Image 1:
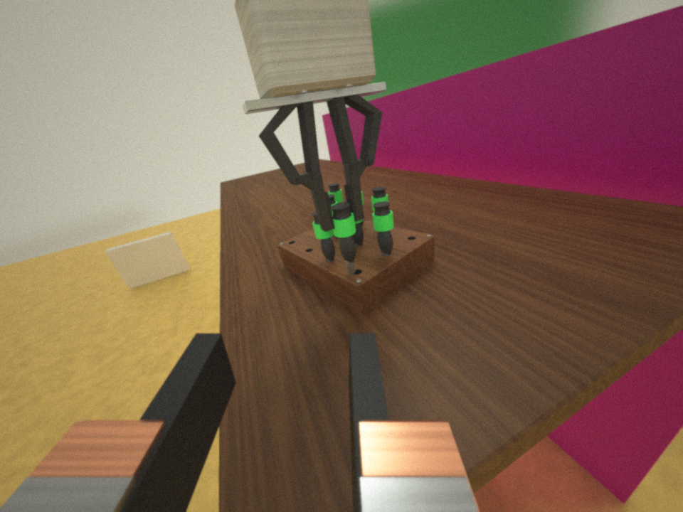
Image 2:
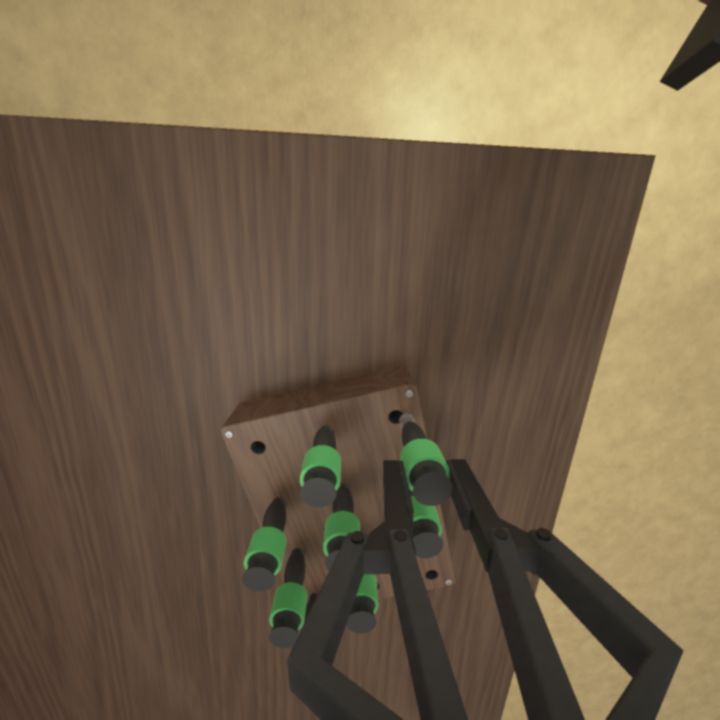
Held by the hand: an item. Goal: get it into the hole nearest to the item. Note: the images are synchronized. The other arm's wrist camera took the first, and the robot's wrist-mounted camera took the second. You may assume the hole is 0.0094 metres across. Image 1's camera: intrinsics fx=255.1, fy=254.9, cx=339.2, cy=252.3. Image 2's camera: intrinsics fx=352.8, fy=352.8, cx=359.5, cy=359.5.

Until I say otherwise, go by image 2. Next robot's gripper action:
Swing the item's rear end 2 degrees further from the camera, pivoting on its leading end. Shift the item 5.7 mm to the left and 1.8 mm nearer to the camera. Then push it straight in.
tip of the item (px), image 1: (351, 273)
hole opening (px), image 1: (357, 271)
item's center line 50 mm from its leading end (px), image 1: (344, 229)
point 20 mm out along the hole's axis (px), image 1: (354, 254)
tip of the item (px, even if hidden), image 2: (405, 417)
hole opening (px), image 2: (395, 417)
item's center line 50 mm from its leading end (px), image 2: (421, 460)
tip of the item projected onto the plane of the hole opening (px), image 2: (405, 417)
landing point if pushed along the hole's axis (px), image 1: (352, 274)
